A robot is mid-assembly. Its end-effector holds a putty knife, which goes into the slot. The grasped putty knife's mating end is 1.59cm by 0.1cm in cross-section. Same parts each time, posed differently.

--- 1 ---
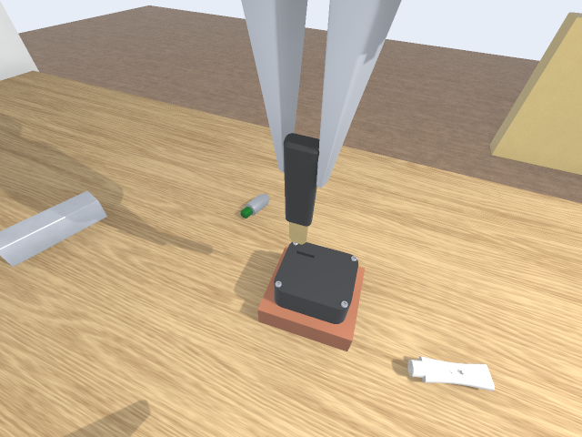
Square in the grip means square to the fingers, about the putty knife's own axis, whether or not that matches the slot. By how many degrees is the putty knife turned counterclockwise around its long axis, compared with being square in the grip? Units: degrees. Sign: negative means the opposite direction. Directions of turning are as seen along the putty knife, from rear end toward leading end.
15

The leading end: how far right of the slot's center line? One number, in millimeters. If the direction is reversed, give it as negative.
-8.2

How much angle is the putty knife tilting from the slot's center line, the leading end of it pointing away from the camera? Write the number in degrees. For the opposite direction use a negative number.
16

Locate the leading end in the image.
[297, 243]

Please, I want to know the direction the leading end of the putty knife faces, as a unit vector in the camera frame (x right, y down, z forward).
[0.00, 0.49, 0.87]

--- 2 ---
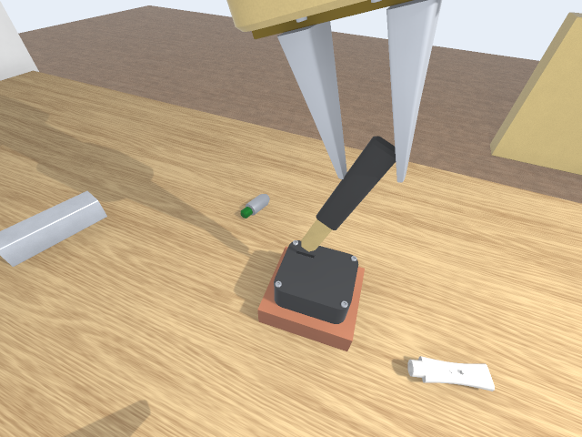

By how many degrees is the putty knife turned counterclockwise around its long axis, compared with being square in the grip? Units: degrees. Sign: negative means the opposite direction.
2

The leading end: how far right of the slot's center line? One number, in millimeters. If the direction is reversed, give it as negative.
-0.4

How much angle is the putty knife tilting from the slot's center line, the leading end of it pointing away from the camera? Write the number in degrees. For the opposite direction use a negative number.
4

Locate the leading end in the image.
[305, 249]

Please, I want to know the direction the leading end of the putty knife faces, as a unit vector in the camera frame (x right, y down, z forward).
[-0.35, 0.57, 0.74]

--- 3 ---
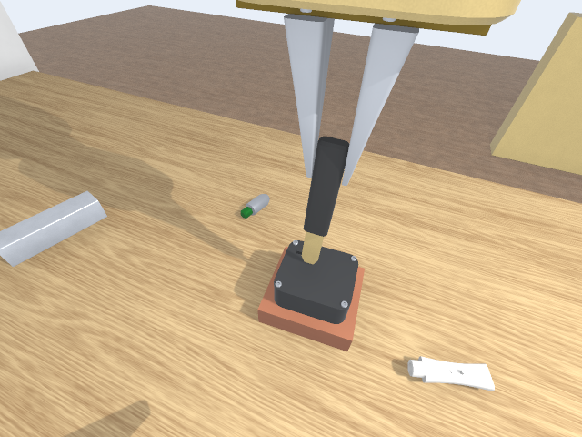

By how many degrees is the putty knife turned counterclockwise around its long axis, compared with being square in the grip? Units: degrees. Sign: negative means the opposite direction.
0

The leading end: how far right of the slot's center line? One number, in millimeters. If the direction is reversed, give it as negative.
4.7

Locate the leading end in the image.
[308, 262]

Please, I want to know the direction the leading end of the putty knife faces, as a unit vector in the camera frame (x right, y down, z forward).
[-0.08, 0.70, 0.71]

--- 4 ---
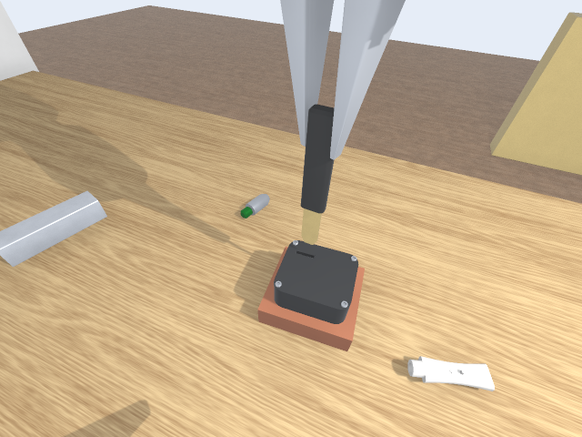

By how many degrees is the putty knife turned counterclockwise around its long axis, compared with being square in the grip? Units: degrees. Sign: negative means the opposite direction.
15

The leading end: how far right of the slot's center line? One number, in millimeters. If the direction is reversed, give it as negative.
2.2

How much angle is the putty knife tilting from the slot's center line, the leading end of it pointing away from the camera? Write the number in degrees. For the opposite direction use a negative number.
0

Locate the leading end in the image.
[308, 243]

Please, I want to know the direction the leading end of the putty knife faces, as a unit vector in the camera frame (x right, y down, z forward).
[-0.04, 0.70, 0.71]

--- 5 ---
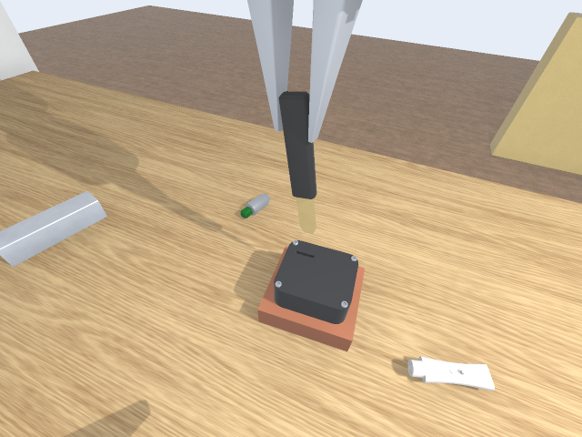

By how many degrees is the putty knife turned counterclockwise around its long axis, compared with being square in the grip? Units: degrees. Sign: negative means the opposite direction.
10

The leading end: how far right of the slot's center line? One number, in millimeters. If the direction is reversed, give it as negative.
1.1

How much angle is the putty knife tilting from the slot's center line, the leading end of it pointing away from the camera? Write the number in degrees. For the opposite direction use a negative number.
-2

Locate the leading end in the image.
[308, 233]

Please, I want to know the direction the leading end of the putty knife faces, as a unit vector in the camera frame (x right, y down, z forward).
[0.12, 0.74, 0.67]

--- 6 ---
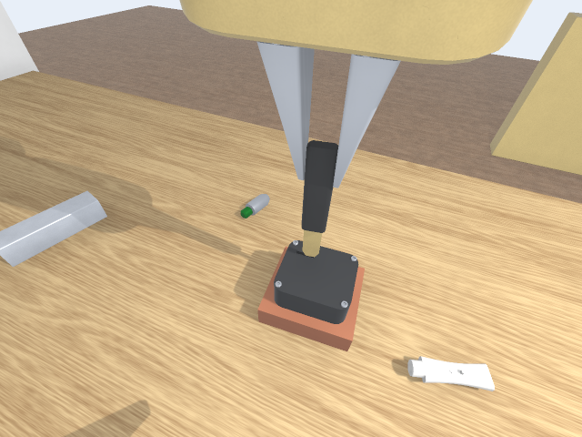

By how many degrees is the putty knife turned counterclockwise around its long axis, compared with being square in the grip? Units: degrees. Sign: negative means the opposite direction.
6

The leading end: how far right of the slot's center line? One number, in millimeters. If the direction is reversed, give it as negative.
5.2

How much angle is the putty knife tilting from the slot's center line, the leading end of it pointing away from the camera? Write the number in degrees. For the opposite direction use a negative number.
6

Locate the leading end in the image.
[310, 256]

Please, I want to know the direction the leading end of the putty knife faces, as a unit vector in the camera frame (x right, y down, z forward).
[-0.01, 0.63, 0.78]
